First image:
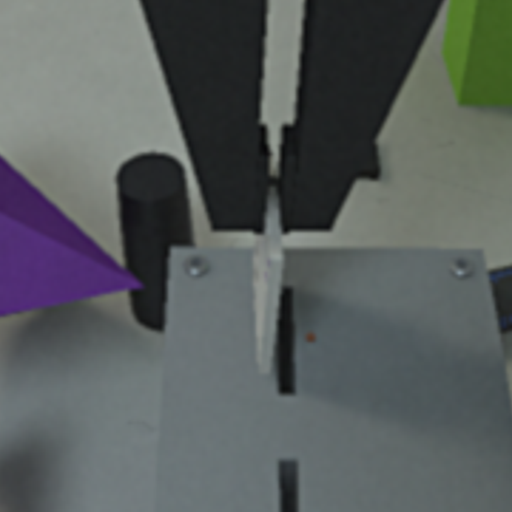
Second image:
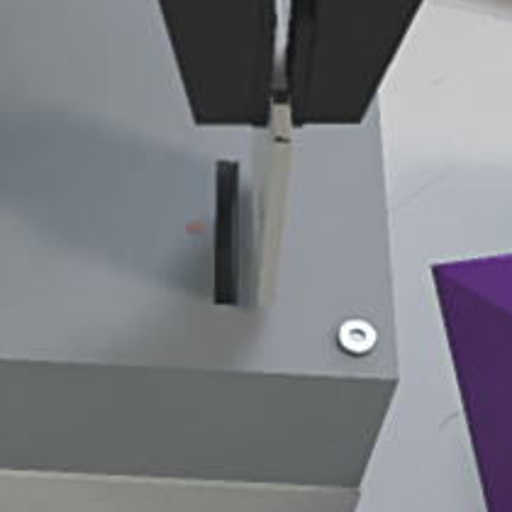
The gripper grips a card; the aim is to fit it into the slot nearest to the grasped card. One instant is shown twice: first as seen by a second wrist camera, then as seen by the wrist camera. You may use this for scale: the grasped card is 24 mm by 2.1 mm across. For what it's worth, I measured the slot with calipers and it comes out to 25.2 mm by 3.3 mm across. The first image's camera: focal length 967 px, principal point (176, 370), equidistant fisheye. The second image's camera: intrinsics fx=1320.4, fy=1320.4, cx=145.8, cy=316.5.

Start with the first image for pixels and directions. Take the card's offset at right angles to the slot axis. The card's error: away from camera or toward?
Away from the camera.

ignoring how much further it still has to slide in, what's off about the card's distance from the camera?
it's too far

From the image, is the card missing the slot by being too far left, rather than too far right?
Yes

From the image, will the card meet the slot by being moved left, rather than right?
No

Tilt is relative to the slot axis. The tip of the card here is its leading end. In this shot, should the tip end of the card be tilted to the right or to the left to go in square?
It should be tilted to the right.

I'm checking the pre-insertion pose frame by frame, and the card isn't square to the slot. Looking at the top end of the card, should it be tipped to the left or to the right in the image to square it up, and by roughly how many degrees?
To the left, about 2.6°

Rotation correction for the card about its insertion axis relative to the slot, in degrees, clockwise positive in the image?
+2.3

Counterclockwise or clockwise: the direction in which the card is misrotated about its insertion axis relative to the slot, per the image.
counterclockwise

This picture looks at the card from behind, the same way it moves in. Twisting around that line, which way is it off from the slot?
Counterclockwise.
